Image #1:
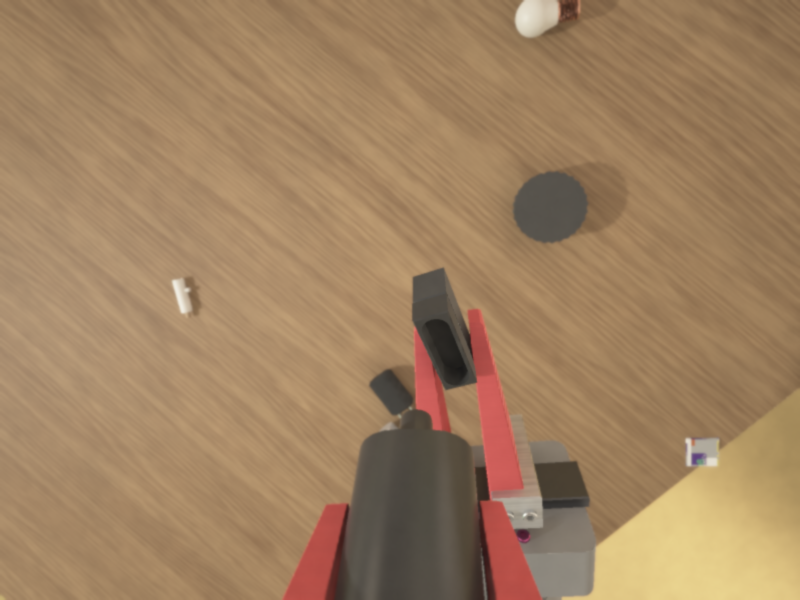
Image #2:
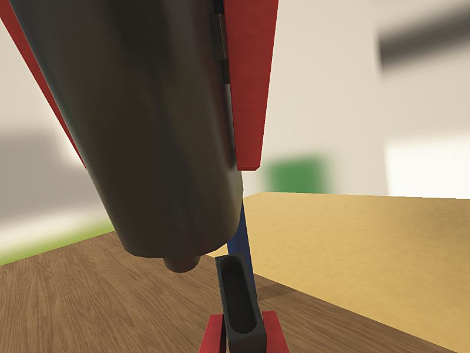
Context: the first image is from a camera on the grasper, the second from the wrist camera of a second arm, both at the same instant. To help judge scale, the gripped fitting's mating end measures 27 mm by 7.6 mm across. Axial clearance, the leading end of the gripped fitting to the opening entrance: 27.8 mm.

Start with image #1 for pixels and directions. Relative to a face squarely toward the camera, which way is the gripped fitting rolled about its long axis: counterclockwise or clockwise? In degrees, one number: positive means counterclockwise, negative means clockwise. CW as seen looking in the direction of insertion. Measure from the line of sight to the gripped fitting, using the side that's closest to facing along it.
4.6
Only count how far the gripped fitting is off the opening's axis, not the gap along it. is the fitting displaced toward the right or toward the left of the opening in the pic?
toward the left
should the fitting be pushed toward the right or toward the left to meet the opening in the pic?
toward the right
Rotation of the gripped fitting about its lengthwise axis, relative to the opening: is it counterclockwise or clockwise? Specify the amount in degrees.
clockwise, 16.9 degrees
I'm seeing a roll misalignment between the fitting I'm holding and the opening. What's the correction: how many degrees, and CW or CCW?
16.9° CCW
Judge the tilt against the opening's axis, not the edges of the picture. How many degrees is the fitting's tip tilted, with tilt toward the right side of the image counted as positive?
2.2°
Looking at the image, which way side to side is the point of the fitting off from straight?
Right
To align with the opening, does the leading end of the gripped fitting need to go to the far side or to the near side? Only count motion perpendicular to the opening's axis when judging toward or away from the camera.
near side
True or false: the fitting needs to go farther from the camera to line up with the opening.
False
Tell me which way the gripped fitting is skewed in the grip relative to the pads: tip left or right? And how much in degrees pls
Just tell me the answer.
right, 2.3 degrees
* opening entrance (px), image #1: (446, 354)
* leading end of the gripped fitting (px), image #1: (418, 443)
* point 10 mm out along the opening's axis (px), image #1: (448, 379)
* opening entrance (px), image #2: (236, 288)
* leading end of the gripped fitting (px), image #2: (194, 230)
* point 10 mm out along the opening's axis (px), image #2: (234, 267)
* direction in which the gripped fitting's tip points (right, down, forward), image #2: [0.11, 0.86, 0.50]
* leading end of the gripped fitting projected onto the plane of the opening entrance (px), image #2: (208, 298)
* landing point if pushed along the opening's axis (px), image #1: (418, 364)
